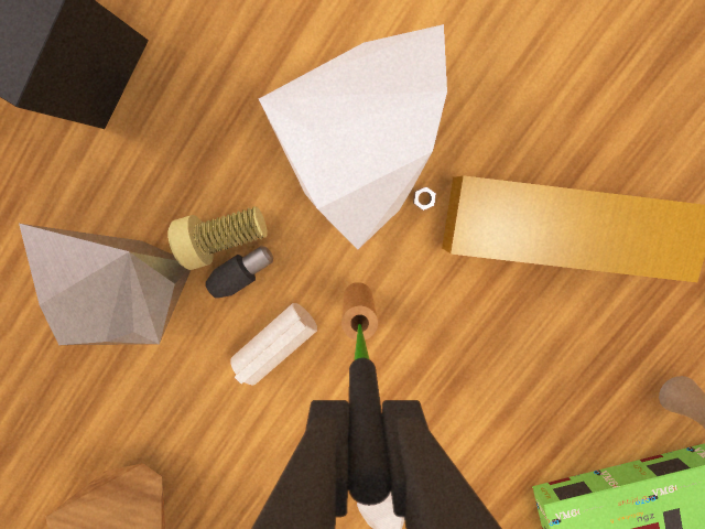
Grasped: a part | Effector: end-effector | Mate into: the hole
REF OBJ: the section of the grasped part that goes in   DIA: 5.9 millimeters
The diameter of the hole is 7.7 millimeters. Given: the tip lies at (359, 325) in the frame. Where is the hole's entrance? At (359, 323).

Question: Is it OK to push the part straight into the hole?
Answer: Yes. It's lined up and straight, so slide it straight in.
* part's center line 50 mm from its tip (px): (363, 379)
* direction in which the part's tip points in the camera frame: [0.00, -0.18, 0.98]
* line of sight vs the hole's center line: 17.8°
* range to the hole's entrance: 17.7 cm
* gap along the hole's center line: 2.9 mm
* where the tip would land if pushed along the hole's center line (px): (359, 323)
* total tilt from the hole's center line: 0.0°
